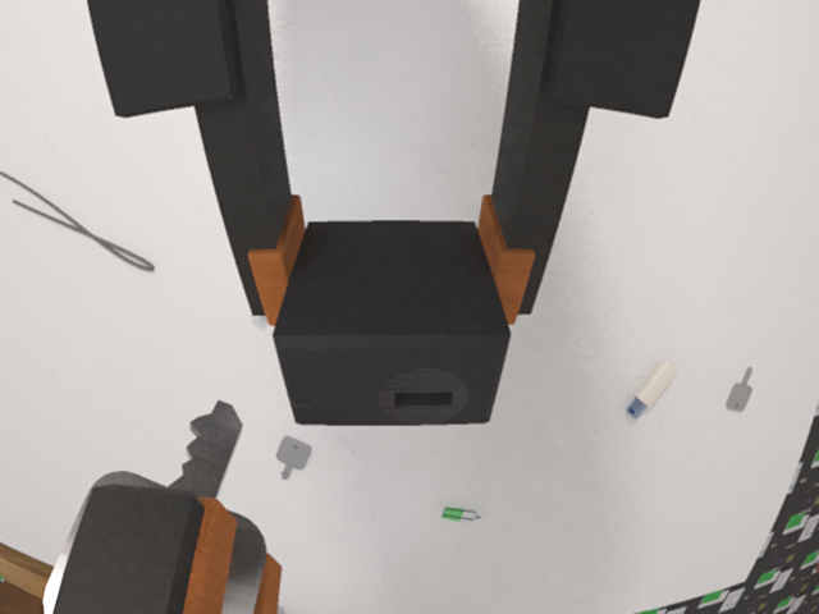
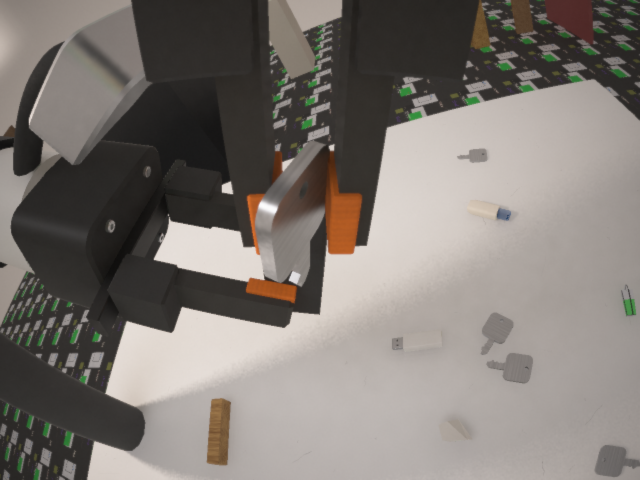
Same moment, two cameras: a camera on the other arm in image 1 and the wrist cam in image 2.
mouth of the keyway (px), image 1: [423, 398]
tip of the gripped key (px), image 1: [224, 406]
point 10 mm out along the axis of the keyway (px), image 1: [427, 451]
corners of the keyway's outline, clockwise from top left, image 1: [394, 392], [453, 391], [451, 404], [394, 405]
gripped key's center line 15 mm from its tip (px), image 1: [193, 480]
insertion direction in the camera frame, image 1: [-0.03, -0.63, 0.77]
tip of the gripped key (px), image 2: [299, 281]
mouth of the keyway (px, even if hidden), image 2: [305, 210]
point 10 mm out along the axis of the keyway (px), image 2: [306, 189]
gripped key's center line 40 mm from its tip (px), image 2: [296, 188]
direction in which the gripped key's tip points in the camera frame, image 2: [-0.03, 0.59, 0.81]
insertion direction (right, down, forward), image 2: [-0.04, 0.67, 0.74]
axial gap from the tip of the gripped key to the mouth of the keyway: 0.7 mm
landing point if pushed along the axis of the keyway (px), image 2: [299, 282]
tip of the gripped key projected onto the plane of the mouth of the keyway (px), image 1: [225, 403]

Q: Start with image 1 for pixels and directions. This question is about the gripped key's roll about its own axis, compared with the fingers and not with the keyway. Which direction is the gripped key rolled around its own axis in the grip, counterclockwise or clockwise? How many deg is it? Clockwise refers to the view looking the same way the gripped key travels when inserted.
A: clockwise, 27.2°

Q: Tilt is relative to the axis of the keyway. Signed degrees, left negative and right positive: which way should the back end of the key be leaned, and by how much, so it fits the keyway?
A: +6.3°

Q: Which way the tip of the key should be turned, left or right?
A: It should be turned to the left.

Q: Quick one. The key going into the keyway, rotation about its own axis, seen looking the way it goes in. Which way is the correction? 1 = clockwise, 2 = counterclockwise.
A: 2

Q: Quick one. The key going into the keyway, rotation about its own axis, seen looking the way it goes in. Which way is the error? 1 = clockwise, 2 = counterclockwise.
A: 1

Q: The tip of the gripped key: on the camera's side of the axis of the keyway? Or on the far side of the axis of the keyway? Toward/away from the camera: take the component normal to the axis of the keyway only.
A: far side

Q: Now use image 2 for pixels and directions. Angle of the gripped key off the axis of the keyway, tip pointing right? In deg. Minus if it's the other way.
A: 0.8

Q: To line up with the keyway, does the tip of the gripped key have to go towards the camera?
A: no

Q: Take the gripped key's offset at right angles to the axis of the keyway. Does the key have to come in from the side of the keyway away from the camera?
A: No
